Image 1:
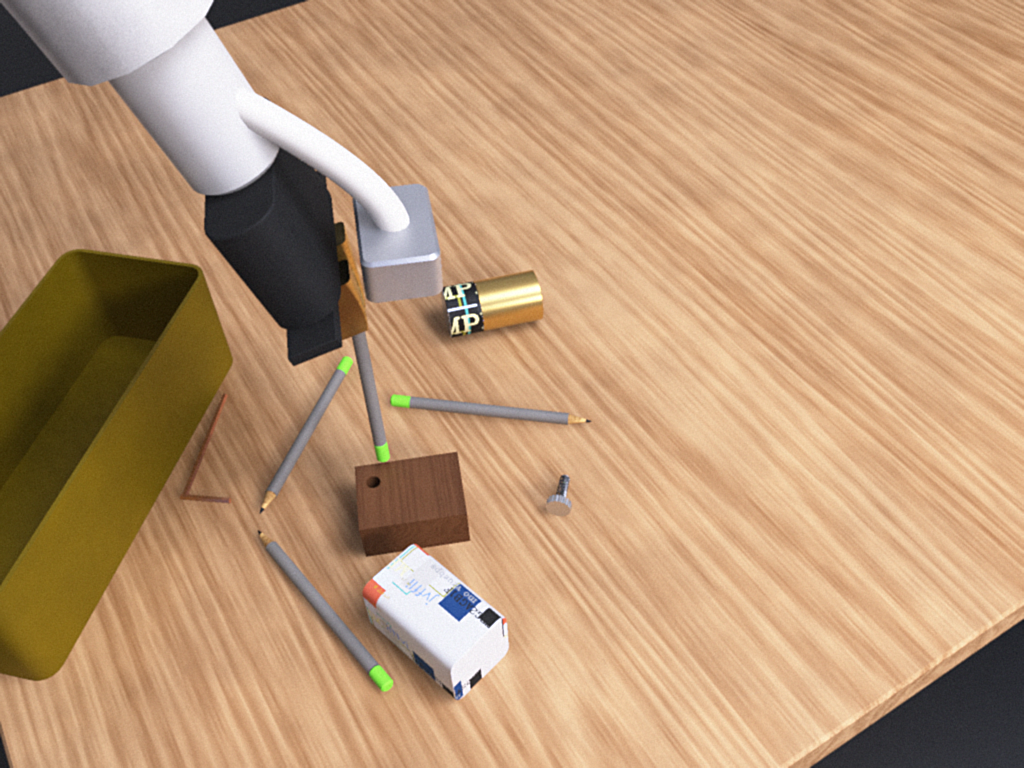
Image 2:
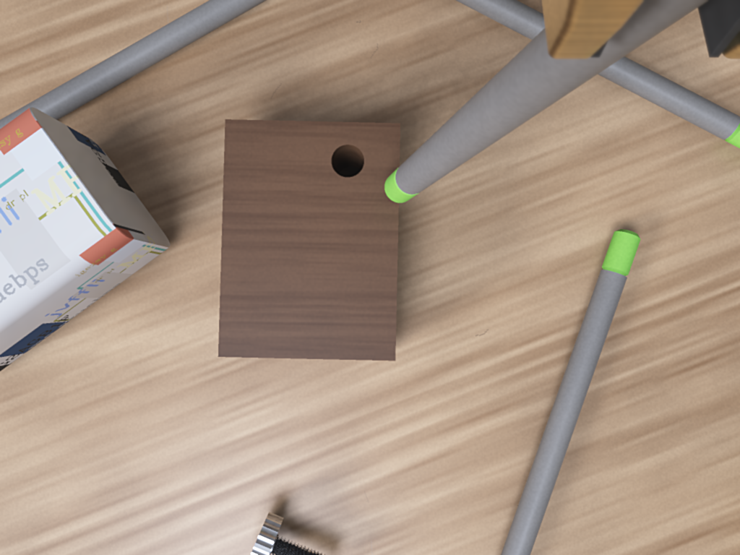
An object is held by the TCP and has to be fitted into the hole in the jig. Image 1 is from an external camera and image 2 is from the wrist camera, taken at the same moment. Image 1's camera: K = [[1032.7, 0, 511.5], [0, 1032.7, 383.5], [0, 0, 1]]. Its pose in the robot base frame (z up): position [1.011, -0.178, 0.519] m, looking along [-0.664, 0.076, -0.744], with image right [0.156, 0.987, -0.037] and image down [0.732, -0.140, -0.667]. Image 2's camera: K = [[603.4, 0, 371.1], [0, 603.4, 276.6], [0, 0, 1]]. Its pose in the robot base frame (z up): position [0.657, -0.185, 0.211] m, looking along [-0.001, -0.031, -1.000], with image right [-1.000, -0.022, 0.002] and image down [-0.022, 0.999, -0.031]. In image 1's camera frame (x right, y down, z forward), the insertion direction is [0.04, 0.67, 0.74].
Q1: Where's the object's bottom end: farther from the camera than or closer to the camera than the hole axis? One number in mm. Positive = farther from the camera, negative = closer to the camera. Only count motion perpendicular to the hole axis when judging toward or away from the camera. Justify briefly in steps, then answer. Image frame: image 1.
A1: Image 1: bottom at [383, 458], hole at [373, 482]
Image 2: bottom at [398, 188], hole at [347, 161]
Let g be the gap along the axis, d the offset away from image 1's camera, and s the offset to the right in image 1
s ≈ 8.2 mm
In image 1 it looks 11.1 mm out along the axis: 0.61 g + 0.79 d - 0.01 s = 11.1
In image 2 it looks 10.8 mm across the axis (right is positive): 1.0 d - 0.09 s = 10.8
Solving: g = 3.4 mm, d = 11.5 mm
=> 11.5
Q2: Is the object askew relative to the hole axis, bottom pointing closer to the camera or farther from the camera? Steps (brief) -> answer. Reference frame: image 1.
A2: Bottom at [383, 458]
50 mm back along its center line: [369, 388]
If it were straight, that would be at [370, 399]
The difference has a component of 12.6 px farther from the camera
At about 1.42 px/mm, that's 12.6 / 1.42 = 8.9 mm
Its top leans asin(8.9 / 50) = 10° that way, so its bottom points closer to the camera
=> Closer
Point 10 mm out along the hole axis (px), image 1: [370, 471]
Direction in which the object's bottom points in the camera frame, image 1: [0.07, 0.79, 0.62]
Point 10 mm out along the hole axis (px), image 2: [346, 151]
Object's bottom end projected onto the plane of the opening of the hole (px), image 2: [398, 190]
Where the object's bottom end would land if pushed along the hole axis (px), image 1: [384, 462]
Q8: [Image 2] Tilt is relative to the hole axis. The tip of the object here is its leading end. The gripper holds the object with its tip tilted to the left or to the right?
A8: The tip is tilted to the left.
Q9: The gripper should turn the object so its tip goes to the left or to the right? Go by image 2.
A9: So the tip goes to the right.
